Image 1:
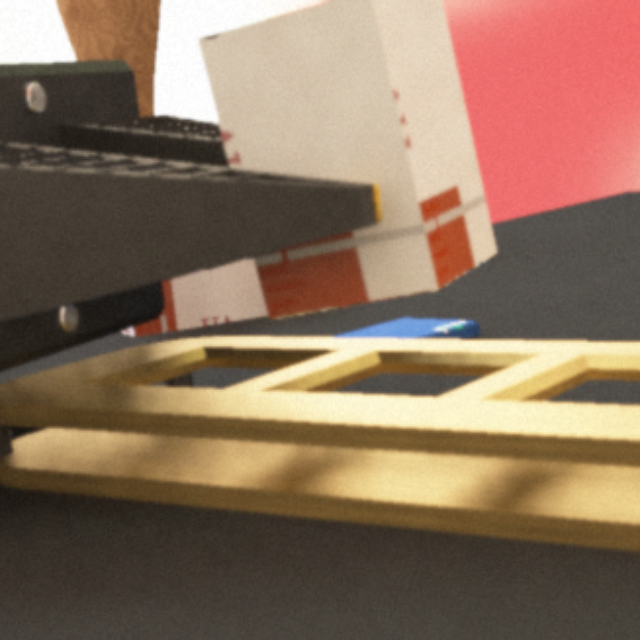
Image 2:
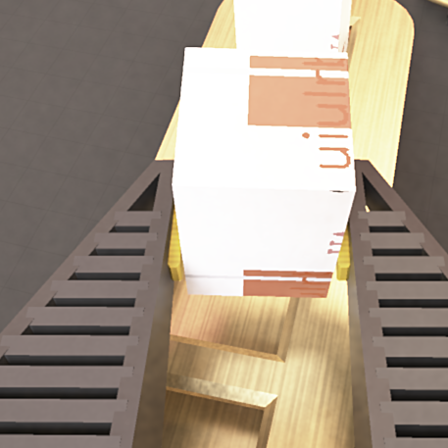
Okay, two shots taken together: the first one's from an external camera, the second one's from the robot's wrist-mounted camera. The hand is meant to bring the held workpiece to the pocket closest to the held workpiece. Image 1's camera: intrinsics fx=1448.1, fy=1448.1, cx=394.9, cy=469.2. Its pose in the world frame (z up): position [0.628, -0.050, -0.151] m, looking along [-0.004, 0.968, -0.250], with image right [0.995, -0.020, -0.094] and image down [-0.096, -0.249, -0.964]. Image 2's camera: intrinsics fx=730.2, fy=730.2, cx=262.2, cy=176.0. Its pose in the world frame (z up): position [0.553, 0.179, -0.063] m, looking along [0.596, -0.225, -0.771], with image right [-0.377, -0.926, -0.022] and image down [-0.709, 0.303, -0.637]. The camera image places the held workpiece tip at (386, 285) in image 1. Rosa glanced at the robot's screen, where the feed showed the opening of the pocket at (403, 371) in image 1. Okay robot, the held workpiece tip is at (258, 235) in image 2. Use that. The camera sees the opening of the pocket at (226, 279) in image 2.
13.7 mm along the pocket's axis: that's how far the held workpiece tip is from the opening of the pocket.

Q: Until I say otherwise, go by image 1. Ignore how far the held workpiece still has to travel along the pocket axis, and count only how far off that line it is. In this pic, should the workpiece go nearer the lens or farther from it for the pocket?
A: Farther
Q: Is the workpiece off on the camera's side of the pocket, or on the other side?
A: the camera's side
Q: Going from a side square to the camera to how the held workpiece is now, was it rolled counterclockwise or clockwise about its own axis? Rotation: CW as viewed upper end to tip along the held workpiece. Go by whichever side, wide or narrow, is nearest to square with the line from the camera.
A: Clockwise
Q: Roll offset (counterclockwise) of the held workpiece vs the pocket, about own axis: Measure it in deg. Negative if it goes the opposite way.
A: 12
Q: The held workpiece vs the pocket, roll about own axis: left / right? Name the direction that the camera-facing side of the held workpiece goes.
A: Right
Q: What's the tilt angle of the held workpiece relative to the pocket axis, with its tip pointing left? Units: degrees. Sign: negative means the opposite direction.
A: -8
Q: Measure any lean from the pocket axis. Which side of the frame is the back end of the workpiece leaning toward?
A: Left
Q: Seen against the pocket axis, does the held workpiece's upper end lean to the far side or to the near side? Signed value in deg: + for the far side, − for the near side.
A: 0
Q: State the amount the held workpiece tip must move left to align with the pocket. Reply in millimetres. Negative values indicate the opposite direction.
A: -1
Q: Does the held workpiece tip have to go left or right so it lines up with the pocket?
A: Right
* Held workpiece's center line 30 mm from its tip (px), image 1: (335, 69)
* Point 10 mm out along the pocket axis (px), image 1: (397, 304)
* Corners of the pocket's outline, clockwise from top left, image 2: (182, 217), (302, 238), (276, 351), (143, 325)
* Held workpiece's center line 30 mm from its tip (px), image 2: (263, 144)
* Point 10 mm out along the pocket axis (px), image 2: (223, 252)
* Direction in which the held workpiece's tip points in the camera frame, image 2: [-0.03, 0.53, 0.84]
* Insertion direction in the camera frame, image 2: [0.02, 0.64, 0.77]
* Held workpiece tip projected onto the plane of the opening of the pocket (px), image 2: (260, 273)
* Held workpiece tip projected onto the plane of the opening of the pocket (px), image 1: (395, 381)
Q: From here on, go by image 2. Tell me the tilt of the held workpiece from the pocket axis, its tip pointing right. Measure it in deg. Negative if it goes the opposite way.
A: -2
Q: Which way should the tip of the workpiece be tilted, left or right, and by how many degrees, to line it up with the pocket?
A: Right, 2 degrees
